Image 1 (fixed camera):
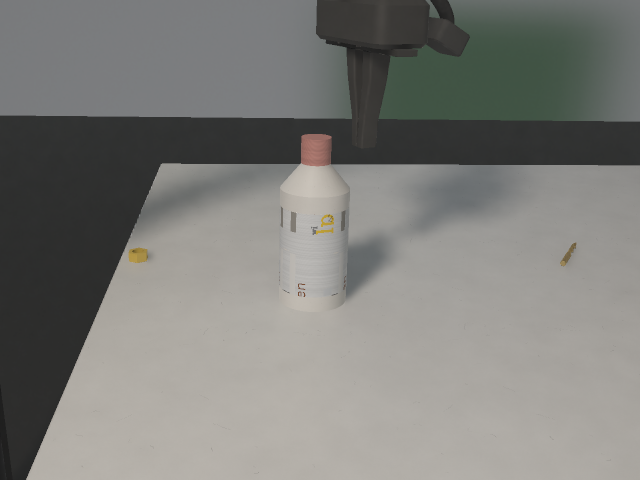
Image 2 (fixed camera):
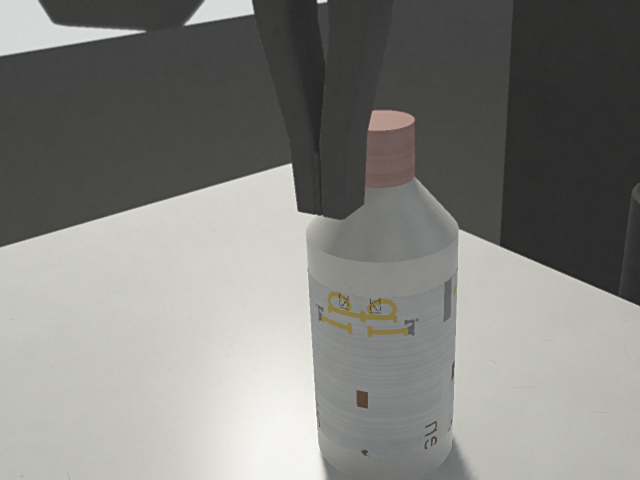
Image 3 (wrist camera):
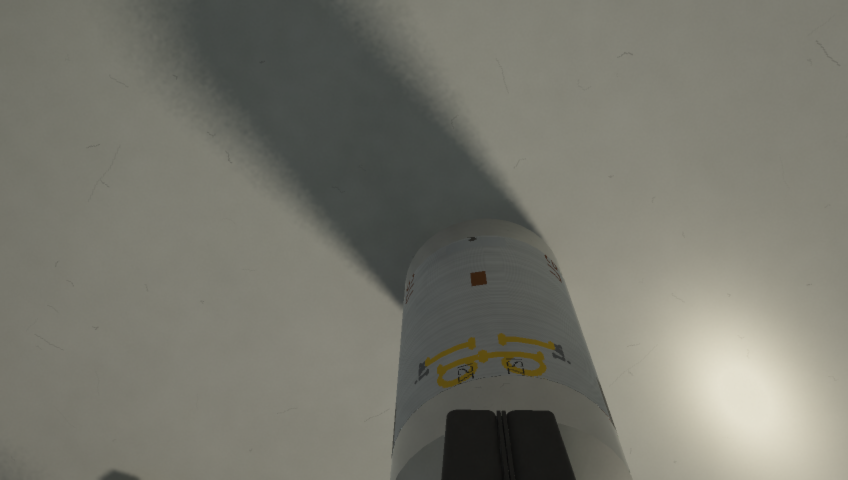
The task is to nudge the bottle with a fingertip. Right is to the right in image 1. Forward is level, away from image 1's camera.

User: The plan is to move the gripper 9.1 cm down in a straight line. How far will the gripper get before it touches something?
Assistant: All the way
